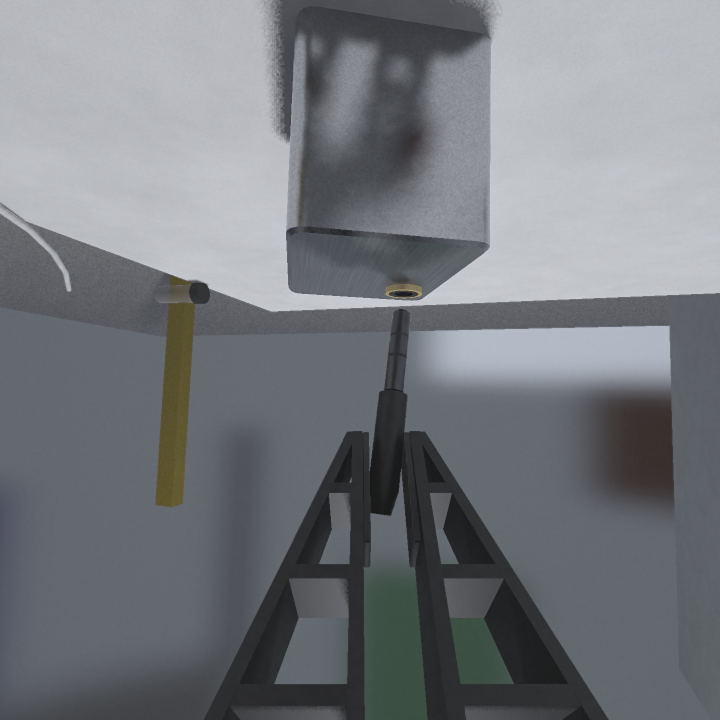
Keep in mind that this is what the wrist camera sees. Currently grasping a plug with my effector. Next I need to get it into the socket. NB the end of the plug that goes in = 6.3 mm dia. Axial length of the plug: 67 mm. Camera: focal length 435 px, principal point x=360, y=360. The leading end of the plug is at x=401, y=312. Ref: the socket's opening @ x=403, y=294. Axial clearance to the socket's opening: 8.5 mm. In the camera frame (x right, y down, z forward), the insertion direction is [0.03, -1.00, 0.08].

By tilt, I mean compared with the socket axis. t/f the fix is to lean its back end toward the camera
false

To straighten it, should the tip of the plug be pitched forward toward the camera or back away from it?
The tip should be pitched forward toward the camera.

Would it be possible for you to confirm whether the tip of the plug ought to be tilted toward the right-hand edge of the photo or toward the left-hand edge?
It ought to be tilted toward the left-hand edge.

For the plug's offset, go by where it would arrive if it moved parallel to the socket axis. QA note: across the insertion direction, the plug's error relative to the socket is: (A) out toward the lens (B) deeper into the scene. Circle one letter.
A

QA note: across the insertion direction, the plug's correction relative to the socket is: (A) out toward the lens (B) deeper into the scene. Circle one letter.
B

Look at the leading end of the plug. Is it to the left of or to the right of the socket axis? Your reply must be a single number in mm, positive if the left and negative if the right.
0
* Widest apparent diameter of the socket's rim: 18 px
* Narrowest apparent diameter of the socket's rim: 4 px
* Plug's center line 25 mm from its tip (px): x=394, y=379
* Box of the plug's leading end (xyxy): [395, 309, 408, 315]
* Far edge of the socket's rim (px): x=403, y=296
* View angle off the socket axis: 77 deg
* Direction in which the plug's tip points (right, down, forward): [0.13, -0.93, 0.35]
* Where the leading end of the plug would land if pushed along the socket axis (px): x=402, y=288
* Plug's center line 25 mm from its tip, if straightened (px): x=400, y=383
